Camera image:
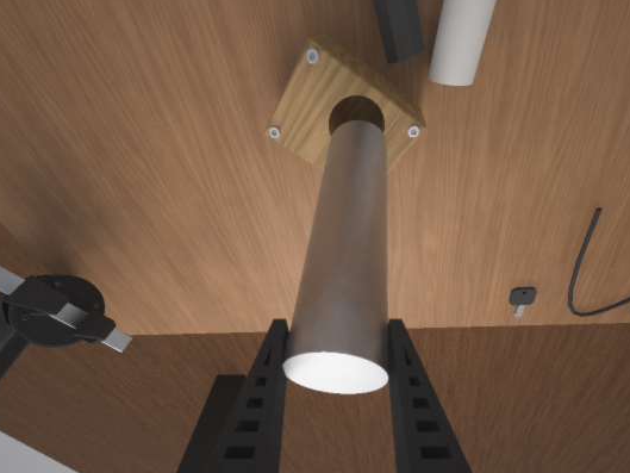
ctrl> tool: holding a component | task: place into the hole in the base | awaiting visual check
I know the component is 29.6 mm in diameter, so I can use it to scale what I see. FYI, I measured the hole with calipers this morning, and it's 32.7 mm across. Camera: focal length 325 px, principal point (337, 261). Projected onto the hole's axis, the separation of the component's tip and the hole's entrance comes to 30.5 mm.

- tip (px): (357, 148)
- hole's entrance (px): (356, 126)
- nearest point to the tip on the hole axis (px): (353, 145)
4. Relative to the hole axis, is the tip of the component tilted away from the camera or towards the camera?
towards
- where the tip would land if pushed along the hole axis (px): (360, 128)
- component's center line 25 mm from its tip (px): (355, 177)
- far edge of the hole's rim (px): (352, 153)
